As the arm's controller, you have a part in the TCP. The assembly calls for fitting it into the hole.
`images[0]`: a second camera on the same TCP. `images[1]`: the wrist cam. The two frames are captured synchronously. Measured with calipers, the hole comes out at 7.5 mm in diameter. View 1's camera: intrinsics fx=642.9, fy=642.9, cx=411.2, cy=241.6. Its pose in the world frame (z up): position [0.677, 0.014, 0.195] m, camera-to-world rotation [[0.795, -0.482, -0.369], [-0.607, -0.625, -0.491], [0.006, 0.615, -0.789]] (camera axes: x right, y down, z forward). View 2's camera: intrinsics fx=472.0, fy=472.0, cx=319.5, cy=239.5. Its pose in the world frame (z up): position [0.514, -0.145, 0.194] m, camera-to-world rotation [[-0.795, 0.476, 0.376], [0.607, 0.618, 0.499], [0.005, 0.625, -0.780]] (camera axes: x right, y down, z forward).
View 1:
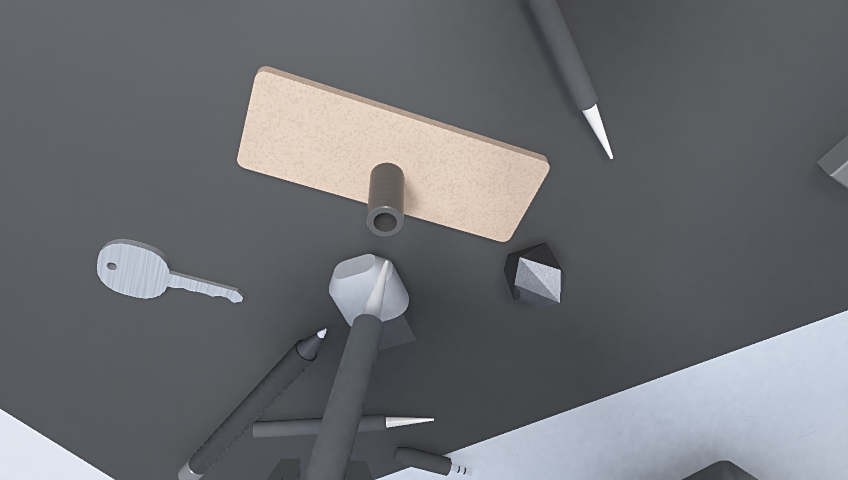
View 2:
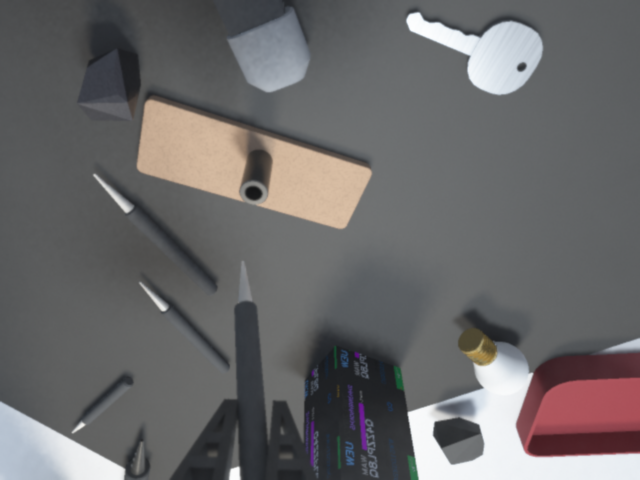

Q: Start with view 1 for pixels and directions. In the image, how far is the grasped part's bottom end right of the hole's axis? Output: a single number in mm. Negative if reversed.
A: 1
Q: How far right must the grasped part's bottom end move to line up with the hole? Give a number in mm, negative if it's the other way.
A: -1
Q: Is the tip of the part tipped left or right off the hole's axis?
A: right
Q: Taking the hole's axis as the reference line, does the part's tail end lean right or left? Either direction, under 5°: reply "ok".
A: left
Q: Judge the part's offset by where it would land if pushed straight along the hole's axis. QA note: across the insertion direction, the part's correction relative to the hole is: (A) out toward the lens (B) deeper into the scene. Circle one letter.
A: B
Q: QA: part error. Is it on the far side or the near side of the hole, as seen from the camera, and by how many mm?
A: Near side, 10 mm
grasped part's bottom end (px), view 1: (386, 261)
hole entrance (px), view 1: (385, 222)
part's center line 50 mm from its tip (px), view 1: (342, 415)
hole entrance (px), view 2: (253, 193)
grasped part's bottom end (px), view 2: (243, 262)
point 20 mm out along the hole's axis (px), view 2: (248, 222)
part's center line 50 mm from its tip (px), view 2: (249, 374)
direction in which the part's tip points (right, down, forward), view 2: [-0.16, -0.61, 0.77]
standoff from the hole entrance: 31 mm
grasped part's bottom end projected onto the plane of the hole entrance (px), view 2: (252, 212)
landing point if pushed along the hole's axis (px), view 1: (389, 196)
